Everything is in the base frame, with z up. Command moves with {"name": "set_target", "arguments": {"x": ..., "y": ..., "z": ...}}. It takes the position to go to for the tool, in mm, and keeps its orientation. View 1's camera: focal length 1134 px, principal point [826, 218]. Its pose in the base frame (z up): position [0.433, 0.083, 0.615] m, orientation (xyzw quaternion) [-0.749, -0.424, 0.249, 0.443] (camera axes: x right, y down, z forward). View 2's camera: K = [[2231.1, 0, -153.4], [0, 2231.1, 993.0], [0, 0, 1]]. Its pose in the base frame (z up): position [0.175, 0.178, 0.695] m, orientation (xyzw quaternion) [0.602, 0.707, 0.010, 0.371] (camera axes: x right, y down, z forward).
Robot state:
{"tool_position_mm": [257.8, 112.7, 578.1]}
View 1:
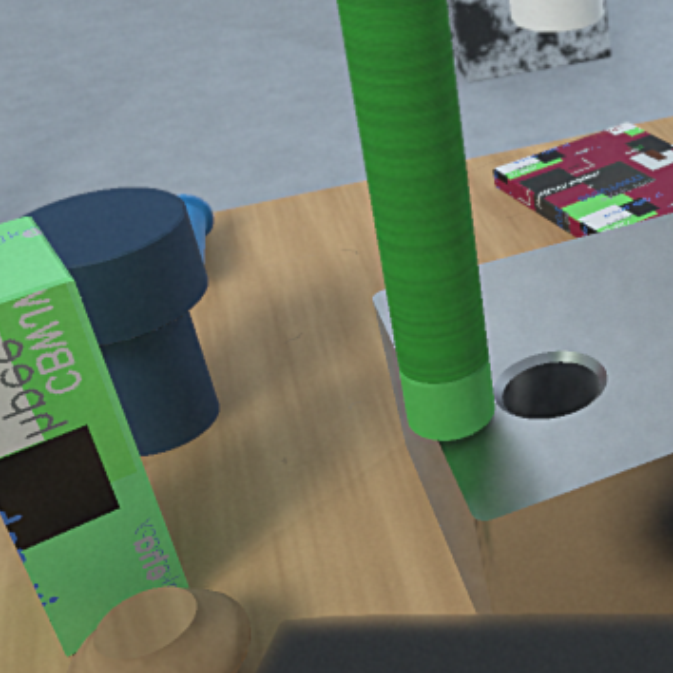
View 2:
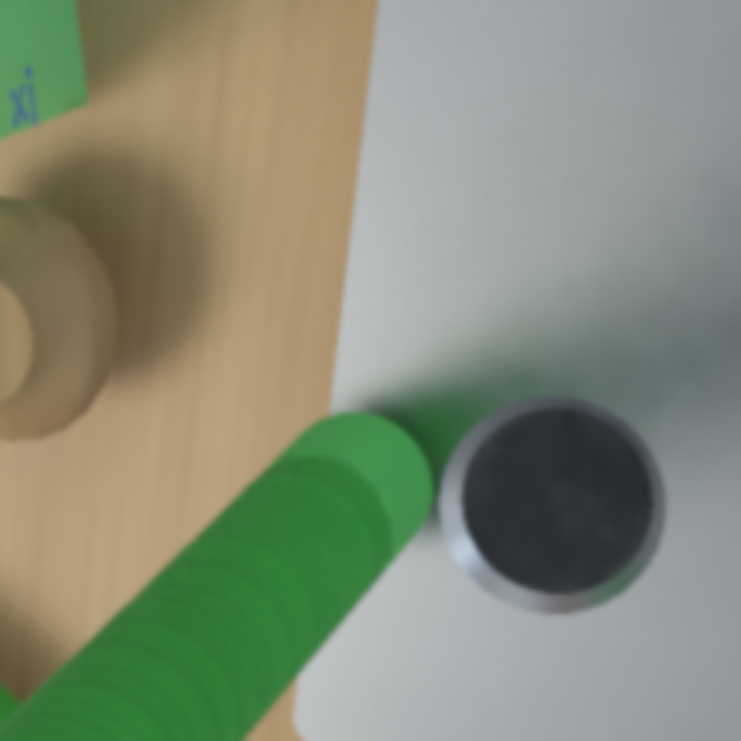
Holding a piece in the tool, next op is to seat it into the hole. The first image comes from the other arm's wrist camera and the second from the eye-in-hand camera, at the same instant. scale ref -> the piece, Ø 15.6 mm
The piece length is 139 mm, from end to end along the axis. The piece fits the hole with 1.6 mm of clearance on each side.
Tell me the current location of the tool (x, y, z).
[257.8, 112.7, 578.1]

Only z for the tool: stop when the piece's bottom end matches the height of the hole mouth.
{"name": "set_target", "arguments": {"x": 257.8, "y": 112.7, "z": 577.6}}
